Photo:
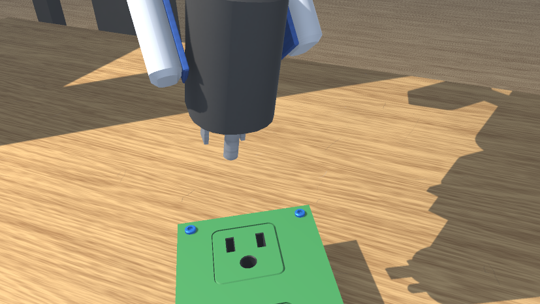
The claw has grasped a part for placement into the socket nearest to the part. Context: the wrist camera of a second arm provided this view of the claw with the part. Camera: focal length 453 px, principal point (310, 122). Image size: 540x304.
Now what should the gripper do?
Swing the part's top 8° to the left and 4° further from the camera, pivoting on its tip. Turn it 10° clockwise, as seen from its top. Move the part 0.004 m to the right and 0.004 m further from the camera. Then guide it straight in.

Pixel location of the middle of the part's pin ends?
(226, 146)

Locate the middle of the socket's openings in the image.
(246, 251)

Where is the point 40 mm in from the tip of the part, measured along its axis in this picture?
(233, 36)

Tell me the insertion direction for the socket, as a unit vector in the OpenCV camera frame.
[-0.01, 0.87, 0.50]

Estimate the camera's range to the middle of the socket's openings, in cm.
19.5 cm

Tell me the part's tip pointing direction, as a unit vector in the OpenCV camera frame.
[-0.15, 0.84, 0.53]

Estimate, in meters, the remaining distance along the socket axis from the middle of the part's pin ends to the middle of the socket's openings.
0.054 m

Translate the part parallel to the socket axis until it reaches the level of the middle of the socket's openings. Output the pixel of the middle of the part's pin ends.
(238, 260)
